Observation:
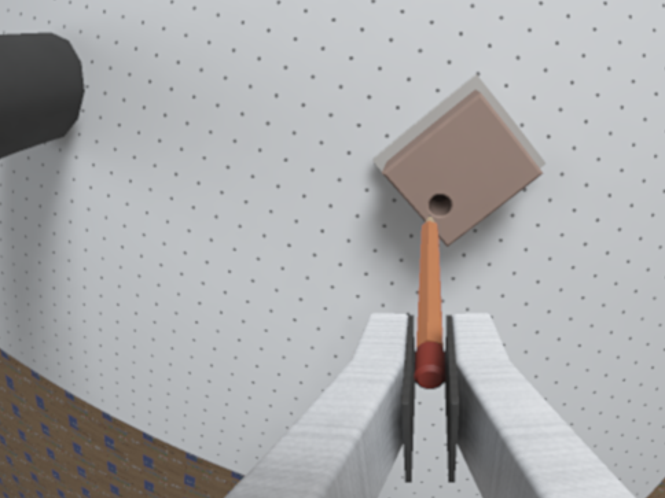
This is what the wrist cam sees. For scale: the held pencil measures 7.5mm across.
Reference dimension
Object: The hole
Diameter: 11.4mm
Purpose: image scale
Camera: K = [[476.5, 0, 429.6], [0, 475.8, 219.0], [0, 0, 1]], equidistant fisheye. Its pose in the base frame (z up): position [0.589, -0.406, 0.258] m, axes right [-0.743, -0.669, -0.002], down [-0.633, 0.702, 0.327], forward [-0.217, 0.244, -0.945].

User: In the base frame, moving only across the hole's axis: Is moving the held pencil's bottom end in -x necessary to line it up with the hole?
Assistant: yes
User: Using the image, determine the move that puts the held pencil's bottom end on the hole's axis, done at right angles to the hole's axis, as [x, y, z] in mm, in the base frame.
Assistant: [-3.6, -3.2, 0.0]
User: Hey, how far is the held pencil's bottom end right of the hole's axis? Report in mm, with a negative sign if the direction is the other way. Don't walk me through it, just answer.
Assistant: -4.8
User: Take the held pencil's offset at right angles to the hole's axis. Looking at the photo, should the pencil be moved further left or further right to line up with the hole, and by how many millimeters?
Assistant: Further right, 4.8 mm
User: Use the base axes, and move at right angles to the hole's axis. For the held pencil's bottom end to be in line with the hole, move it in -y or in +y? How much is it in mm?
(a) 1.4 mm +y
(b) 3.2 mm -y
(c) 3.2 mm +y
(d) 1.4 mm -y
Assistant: b
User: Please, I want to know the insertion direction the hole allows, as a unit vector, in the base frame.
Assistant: [0.00, 0.00, -1.00]
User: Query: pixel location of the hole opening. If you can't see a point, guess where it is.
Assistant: (440, 205)
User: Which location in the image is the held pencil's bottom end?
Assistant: (430, 216)
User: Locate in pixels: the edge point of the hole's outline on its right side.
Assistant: (451, 205)
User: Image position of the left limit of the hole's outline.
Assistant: (428, 206)
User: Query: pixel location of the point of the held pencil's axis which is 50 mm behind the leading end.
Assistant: (430, 261)
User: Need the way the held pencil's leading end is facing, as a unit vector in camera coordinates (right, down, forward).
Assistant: [0.00, -0.33, 0.95]
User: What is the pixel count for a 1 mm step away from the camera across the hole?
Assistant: 2.0
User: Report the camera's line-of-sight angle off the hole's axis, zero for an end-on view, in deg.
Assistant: 17.4°
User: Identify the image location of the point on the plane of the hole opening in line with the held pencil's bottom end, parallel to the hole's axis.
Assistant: (430, 205)
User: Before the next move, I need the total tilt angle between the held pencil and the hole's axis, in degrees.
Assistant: 0.1°
